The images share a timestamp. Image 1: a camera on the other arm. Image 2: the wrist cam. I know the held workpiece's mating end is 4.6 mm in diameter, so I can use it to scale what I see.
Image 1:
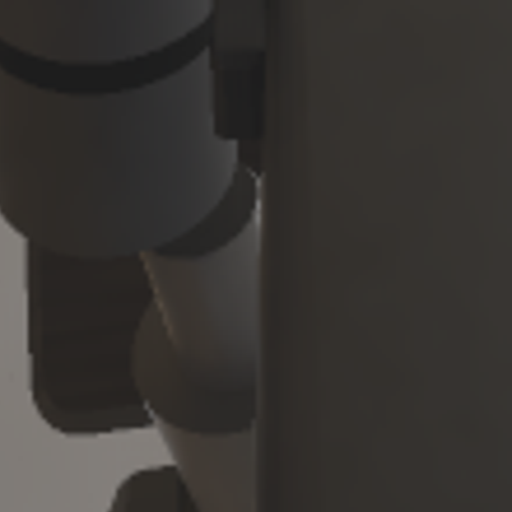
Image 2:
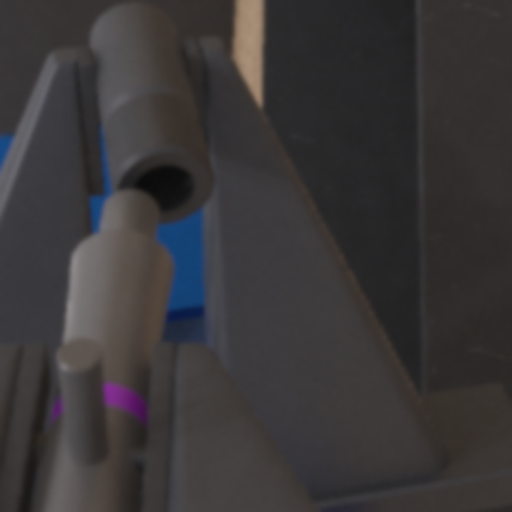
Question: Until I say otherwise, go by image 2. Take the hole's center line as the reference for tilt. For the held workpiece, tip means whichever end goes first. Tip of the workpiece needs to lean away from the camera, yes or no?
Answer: No
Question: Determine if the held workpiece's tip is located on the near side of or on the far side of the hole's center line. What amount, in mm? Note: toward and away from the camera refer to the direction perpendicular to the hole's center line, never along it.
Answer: far side, 0.7 mm
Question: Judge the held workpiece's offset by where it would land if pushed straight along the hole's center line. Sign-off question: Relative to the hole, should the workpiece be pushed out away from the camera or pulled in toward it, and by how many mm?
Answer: In toward the camera, 0.7 mm
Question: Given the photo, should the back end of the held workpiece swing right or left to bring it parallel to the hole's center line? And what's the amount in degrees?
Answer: right, 11°
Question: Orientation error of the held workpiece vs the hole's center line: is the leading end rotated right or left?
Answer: right
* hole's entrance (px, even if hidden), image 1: (114, 163)
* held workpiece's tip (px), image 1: (196, 205)
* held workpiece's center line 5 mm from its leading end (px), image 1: (228, 300)
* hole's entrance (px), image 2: (164, 189)
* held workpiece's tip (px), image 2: (131, 210)
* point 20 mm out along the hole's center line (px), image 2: (201, 370)
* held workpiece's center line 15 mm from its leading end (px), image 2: (111, 345)
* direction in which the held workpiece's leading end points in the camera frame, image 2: [-0.02, -0.60, 0.80]
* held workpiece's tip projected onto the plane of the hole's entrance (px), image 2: (130, 201)
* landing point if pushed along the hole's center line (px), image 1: (195, 183)
